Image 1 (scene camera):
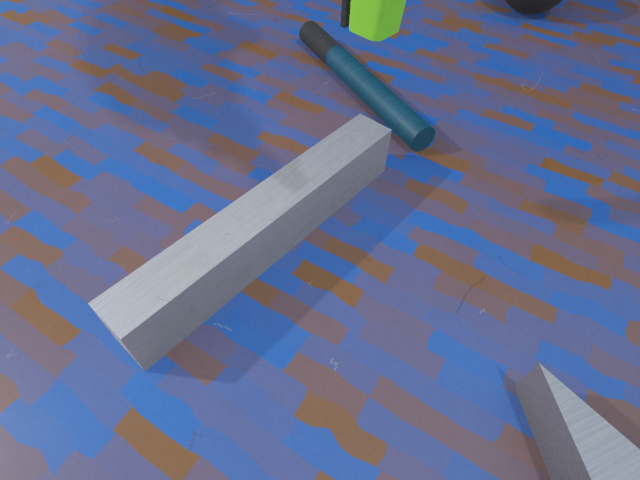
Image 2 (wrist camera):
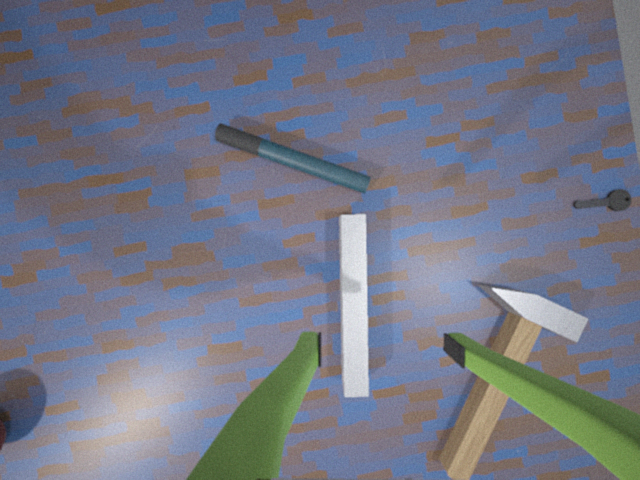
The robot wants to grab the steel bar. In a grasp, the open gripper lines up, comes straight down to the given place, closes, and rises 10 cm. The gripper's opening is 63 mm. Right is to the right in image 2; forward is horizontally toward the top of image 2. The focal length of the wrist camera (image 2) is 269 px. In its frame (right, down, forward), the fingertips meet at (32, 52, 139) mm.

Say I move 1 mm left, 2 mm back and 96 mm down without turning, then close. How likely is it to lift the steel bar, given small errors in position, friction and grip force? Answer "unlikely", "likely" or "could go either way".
likely

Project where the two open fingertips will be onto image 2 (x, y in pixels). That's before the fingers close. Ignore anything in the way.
(319, 300) and (391, 301)

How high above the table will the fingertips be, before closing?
14 mm
